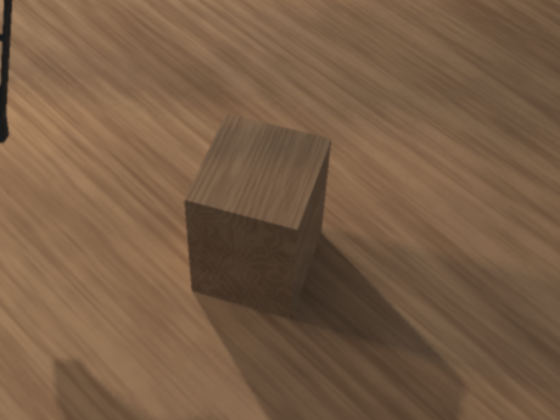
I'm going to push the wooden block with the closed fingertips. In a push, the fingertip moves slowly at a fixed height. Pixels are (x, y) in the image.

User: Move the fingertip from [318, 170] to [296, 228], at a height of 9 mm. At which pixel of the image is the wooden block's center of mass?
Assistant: [259, 217]

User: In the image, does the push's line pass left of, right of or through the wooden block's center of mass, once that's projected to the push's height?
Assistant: Right of it

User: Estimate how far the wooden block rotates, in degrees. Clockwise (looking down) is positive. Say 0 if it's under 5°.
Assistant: 10
